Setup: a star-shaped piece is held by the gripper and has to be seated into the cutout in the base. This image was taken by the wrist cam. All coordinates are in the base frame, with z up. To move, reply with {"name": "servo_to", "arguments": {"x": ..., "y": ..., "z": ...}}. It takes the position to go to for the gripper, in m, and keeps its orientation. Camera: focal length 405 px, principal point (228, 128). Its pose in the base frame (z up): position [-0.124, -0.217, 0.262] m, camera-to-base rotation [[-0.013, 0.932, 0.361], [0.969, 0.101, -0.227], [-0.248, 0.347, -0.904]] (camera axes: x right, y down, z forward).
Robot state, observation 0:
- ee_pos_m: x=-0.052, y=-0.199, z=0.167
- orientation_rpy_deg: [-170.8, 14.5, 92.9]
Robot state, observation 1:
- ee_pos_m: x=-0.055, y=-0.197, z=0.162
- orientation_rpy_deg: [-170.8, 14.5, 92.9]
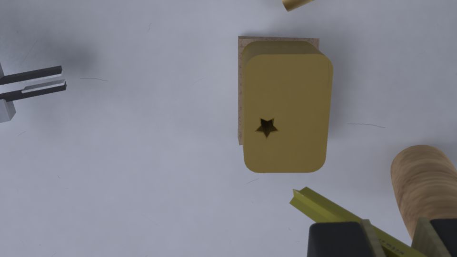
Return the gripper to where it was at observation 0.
{"name": "servo_to", "arguments": {"x": -0.052, "y": -0.199, "z": 0.167}}
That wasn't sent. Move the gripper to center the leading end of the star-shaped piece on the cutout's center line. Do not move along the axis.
{"name": "servo_to", "arguments": {"x": -0.060, "y": -0.203, "z": 0.164}}
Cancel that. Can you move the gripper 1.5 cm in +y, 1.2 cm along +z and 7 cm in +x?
{"name": "servo_to", "arguments": {"x": 0.015, "y": -0.182, "z": 0.174}}
